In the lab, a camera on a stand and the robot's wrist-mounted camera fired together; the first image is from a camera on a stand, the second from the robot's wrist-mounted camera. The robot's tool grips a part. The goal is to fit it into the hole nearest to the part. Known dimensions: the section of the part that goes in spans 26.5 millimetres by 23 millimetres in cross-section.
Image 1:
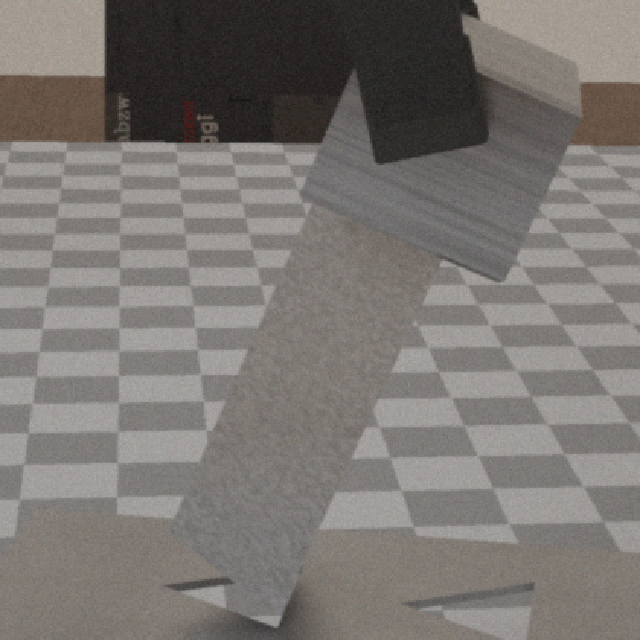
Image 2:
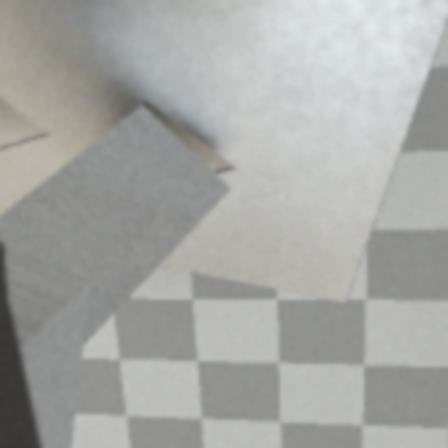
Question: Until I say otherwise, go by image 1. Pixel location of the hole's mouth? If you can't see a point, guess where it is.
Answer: [247, 591]
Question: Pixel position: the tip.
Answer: [248, 564]
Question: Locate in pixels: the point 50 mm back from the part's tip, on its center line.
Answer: [357, 322]
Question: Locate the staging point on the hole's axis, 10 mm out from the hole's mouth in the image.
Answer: [248, 539]
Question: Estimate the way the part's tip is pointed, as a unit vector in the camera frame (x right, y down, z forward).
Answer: [-0.41, 0.88, 0.26]
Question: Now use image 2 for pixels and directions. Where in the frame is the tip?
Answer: [166, 167]
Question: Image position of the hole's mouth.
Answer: [168, 156]
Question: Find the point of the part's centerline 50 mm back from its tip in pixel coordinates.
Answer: [55, 269]
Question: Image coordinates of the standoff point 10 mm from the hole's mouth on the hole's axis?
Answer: [165, 178]
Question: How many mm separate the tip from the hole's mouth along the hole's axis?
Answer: 5 mm
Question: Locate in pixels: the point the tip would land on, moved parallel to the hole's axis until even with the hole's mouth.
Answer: [168, 156]
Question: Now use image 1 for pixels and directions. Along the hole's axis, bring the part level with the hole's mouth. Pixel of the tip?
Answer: [248, 591]
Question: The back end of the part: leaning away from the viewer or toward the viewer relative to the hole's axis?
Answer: Toward
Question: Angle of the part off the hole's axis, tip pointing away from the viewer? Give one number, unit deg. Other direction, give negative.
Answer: 6
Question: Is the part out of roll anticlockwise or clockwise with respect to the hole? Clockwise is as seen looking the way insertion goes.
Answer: Anticlockwise
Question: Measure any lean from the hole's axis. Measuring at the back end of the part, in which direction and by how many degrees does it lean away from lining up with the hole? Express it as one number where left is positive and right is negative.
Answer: -21°
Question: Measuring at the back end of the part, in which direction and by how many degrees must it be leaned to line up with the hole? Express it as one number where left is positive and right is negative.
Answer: +21°
